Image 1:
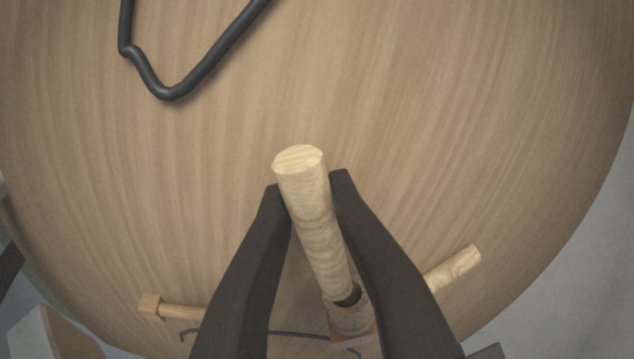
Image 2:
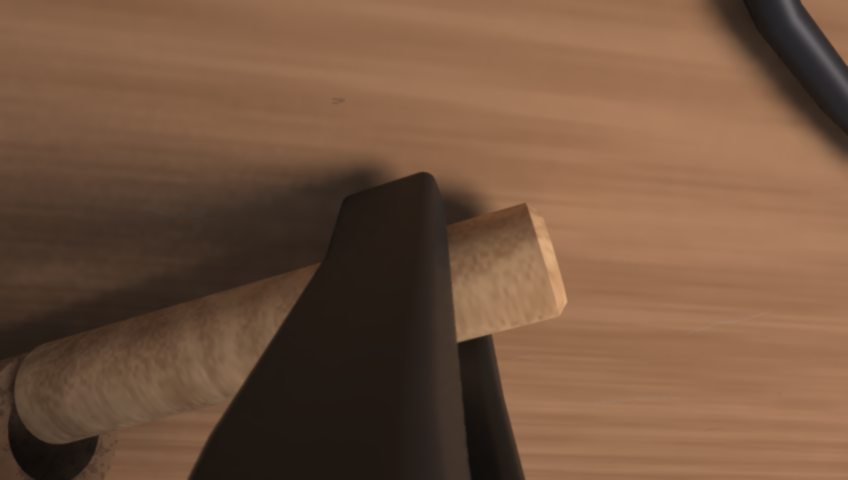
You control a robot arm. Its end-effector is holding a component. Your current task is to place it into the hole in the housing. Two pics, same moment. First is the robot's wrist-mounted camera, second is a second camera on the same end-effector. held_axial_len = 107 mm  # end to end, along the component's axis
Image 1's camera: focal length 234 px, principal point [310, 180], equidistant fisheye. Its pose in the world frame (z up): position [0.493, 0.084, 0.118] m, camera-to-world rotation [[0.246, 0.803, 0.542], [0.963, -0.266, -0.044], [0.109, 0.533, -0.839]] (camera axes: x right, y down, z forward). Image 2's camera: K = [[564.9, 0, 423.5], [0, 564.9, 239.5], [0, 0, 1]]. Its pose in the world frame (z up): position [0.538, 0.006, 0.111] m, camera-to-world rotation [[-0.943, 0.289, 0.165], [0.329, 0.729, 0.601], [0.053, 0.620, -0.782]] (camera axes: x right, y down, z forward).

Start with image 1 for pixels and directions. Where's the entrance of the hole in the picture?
[345, 293]
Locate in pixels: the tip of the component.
[337, 289]
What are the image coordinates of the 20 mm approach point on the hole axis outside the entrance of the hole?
[341, 279]
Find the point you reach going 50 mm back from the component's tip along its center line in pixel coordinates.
[323, 246]
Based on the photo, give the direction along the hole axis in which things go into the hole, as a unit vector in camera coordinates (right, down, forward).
[0.25, 0.80, 0.54]
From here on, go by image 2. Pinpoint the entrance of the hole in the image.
[57, 426]
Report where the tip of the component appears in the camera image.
[52, 393]
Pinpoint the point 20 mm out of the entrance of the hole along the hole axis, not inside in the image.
[139, 403]
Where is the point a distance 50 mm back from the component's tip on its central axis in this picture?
[267, 334]
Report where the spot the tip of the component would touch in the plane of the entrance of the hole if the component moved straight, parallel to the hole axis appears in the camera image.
[51, 394]
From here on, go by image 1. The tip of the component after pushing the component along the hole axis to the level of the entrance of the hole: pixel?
[337, 289]
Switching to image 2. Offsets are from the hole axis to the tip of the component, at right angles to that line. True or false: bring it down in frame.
True
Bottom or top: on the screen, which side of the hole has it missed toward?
top
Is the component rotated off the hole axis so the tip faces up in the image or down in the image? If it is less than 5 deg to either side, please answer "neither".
neither
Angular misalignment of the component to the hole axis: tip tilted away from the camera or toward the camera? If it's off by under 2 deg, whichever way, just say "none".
none
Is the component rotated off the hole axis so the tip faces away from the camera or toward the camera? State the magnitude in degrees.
toward, 0.3 deg
